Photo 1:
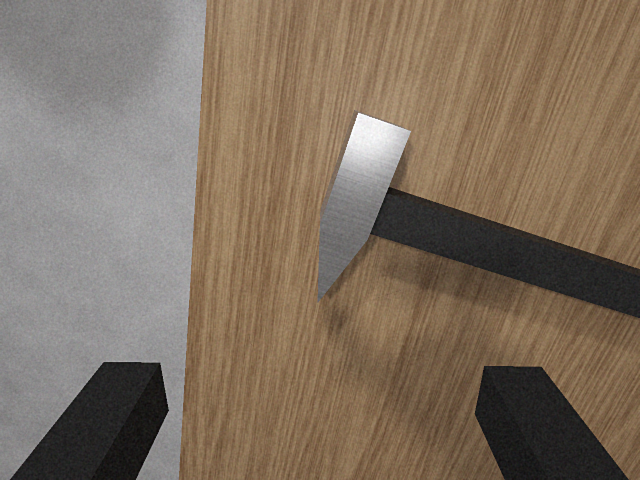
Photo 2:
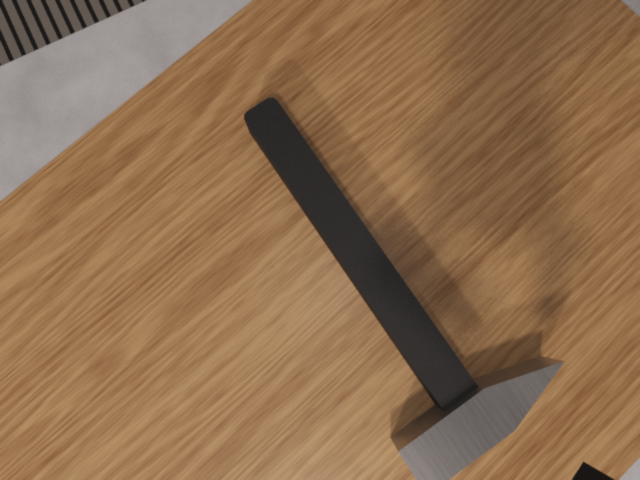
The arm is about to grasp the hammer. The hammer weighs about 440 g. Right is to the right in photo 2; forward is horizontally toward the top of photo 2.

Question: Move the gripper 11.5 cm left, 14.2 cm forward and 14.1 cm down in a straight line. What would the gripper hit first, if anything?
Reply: The hammer
